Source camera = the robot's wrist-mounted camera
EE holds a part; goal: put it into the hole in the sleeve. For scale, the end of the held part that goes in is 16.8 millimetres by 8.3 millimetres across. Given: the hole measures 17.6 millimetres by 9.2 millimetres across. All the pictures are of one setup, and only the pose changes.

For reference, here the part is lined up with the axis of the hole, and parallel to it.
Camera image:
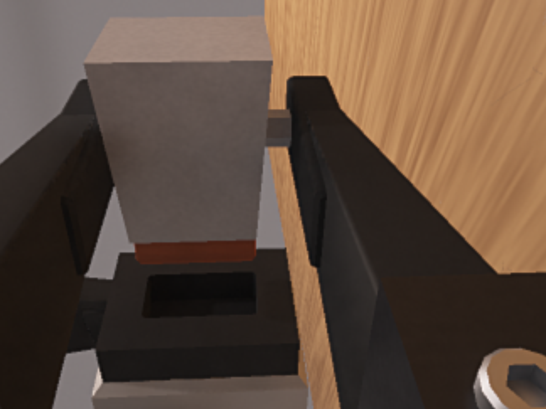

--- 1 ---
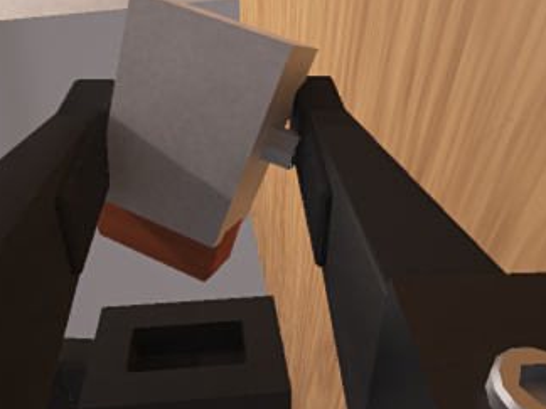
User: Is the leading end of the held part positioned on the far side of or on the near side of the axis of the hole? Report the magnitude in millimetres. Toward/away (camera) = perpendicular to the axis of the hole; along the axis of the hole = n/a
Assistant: Near side, 0.5 mm
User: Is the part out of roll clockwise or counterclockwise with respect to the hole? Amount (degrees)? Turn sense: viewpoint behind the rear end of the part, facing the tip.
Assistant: Clockwise, 24°
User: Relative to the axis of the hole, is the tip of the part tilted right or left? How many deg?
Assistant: Left, 20°
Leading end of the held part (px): [163, 247]
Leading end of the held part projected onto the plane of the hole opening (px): [173, 349]
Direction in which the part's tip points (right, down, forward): [-0.31, 0.92, 0.25]
